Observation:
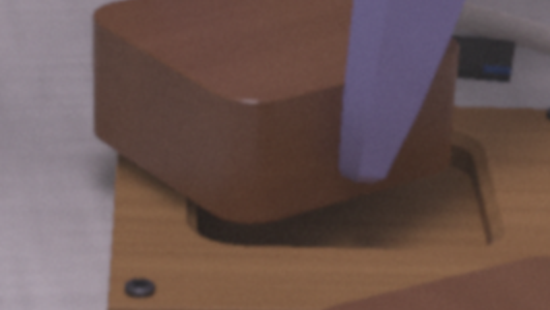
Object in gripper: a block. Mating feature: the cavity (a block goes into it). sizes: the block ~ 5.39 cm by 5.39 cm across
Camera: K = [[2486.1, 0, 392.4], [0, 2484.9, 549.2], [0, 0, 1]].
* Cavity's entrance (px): (341, 183)
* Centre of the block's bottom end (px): (271, 146)
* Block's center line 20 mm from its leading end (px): (274, 48)
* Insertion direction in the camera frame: [-0.06, 0.85, 0.52]
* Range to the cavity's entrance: 48.1 cm
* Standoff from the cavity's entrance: 3.8 mm
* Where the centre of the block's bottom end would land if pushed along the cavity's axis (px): (270, 164)

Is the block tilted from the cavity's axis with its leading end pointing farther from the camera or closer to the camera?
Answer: Farther

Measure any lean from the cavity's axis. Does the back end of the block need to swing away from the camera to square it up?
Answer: Yes

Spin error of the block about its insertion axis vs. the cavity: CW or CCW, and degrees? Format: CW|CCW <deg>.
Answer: CCW 35

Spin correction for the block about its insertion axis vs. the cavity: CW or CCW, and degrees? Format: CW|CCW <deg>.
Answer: CW 35

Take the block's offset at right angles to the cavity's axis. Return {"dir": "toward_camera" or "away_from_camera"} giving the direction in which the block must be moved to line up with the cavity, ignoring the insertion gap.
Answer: {"dir": "toward_camera"}

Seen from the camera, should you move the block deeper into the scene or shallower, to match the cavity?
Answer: Shallower

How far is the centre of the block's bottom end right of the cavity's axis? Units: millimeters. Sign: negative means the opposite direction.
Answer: -13.7

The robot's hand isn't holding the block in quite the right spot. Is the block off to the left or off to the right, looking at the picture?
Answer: It's off to the left.
